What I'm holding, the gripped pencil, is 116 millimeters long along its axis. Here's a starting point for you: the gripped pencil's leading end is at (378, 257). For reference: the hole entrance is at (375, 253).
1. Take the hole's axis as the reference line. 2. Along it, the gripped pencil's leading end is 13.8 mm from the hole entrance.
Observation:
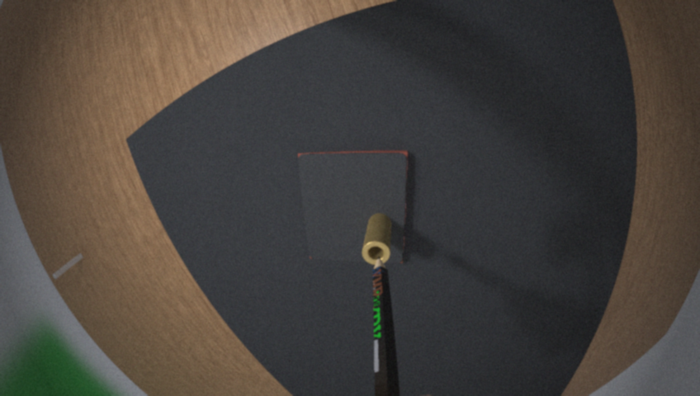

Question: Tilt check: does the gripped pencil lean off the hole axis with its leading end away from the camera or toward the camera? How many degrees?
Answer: away, 1°
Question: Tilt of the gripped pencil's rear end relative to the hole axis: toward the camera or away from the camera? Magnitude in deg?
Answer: toward, 1°
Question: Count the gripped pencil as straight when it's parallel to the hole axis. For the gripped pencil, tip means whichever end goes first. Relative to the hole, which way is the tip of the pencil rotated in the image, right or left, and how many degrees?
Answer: Left, 6 degrees
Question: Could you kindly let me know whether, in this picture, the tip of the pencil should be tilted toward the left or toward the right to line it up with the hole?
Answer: The tip should be tilted toward the right.
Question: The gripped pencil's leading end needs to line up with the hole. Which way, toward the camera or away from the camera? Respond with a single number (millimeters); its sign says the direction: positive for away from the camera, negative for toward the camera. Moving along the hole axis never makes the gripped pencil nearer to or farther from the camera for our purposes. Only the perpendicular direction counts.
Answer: 6.8
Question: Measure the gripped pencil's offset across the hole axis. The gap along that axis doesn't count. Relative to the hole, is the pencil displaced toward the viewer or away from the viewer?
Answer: Toward the viewer
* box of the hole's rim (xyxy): [368, 247, 383, 260]
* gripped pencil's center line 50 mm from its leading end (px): (382, 313)
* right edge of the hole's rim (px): (383, 254)
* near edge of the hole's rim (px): (376, 247)
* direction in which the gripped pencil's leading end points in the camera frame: [0.06, -0.34, 0.94]
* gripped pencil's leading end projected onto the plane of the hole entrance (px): (380, 245)
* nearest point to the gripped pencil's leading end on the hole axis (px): (374, 265)
